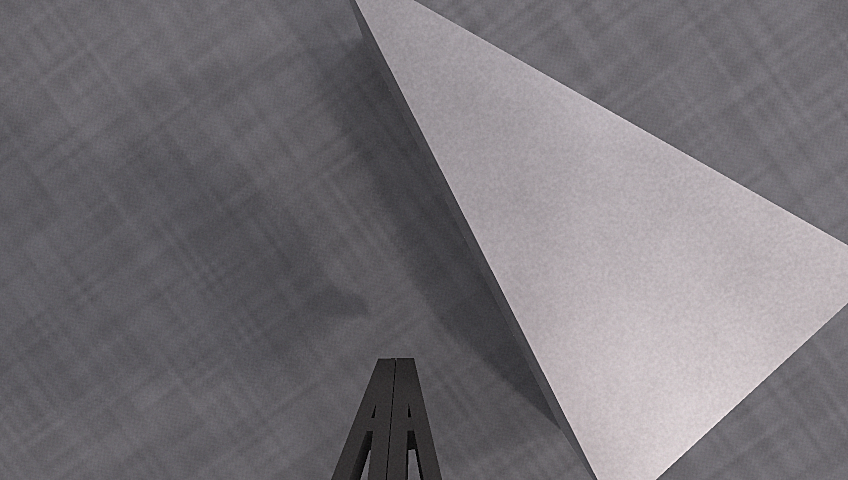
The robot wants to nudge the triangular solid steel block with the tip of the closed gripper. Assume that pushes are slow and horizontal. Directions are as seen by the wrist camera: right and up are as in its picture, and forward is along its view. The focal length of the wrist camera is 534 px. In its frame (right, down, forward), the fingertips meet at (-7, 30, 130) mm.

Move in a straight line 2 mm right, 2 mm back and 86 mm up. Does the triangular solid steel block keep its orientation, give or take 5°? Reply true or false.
false

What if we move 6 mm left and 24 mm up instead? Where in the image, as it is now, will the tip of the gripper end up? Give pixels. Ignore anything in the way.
(370, 266)
